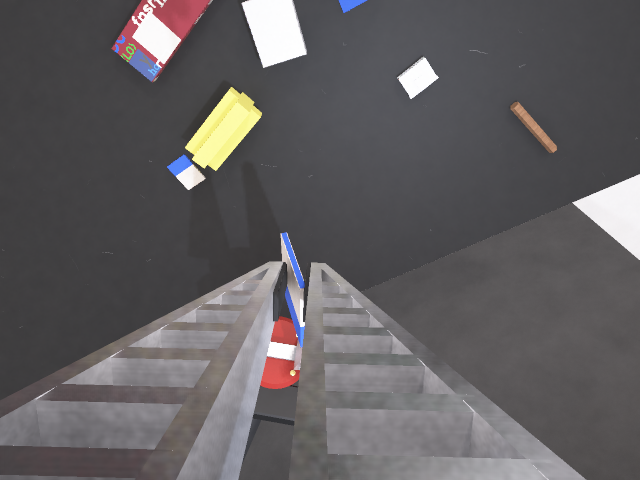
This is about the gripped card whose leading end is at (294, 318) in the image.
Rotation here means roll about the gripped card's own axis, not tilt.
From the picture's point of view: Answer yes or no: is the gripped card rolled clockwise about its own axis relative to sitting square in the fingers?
no
